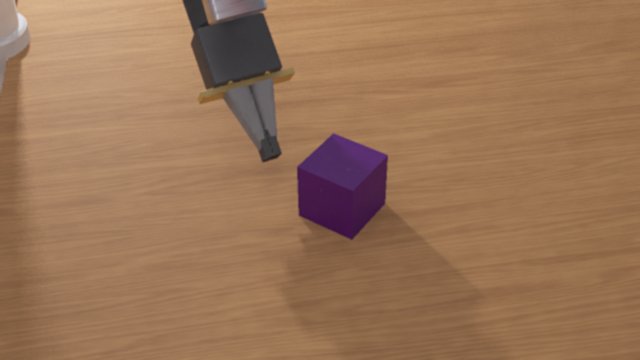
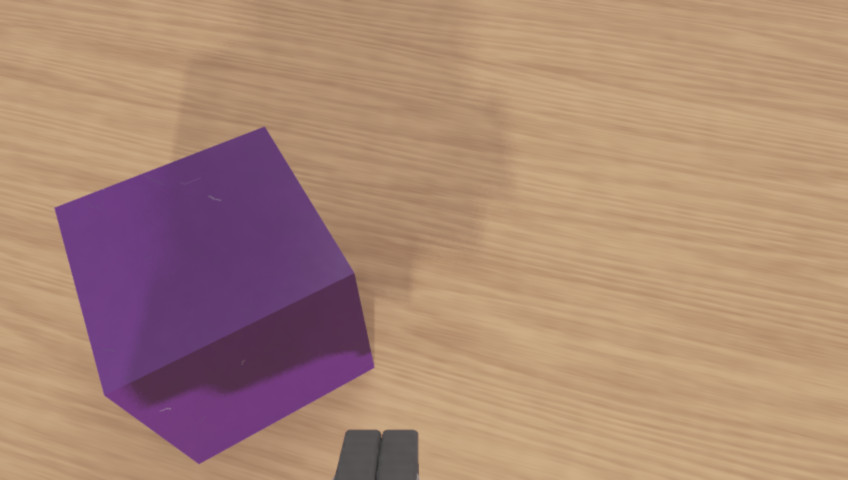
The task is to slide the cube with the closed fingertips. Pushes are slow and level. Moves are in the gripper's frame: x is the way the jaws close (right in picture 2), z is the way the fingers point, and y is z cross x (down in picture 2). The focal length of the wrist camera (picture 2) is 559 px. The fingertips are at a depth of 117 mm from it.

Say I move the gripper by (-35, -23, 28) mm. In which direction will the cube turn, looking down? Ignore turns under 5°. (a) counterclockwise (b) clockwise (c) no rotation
c

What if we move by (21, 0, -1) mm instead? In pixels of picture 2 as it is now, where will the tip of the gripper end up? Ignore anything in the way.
(482, 471)
